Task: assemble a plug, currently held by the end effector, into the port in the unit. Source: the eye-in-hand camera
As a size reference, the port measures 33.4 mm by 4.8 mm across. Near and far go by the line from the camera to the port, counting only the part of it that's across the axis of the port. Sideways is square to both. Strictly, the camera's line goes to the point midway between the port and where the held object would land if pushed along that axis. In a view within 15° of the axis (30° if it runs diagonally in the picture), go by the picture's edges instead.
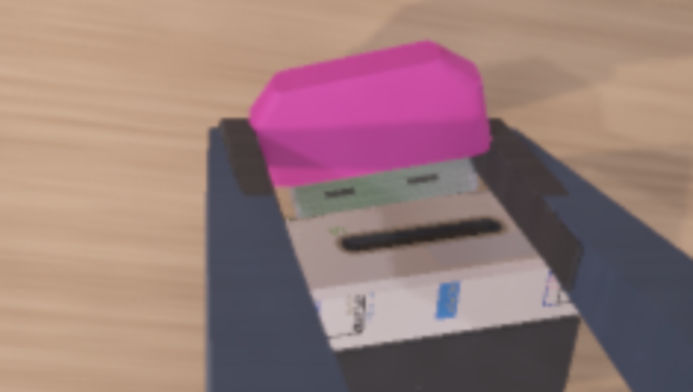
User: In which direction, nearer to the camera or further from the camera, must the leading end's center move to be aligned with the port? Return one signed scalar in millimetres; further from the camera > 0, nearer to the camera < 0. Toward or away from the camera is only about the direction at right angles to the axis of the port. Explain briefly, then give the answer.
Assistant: Leading end at [383, 198], port at [421, 234]
Gap along the axis ≈ 15.1 mm
Pushed straight in, it lands at [378, 264]
Its miss has a component of 36.4 px nearer to the camera
Scale that way ≈ 3.1 px/mm
Offset = 36.4 / 3.1 = 11.7 mm
Answer: 11.7

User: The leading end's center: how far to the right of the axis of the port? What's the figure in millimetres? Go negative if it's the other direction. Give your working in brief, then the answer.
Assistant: Leading end at [383, 198], port at [421, 234]
Gap along the axis ≈ 15.1 mm
Pushed straight in, it lands at [378, 264]
Its miss has a component of 40.7 px to the left
Scale that way ≈ 5.48 px/mm
Offset = 40.7 / 5.48 = 7.4 mm
Answer: -7.4

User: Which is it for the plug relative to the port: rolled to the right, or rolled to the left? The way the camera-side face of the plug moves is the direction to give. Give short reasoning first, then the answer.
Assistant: Across its leading end, its midline runs from [296, 212] to [476, 183]
Matched to the port, that would run from [301, 228] to [466, 167]
So it's rolled about 17° to the left
Answer: left

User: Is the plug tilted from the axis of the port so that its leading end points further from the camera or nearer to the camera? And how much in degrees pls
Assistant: 11° further

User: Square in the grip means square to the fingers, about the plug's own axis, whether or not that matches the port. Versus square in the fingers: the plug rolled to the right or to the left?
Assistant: left

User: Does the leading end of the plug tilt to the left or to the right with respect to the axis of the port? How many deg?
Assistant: 13° right

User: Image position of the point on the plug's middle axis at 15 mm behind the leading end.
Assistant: [369, 135]

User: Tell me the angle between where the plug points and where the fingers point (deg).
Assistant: 84

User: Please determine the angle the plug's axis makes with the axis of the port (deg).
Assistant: 16
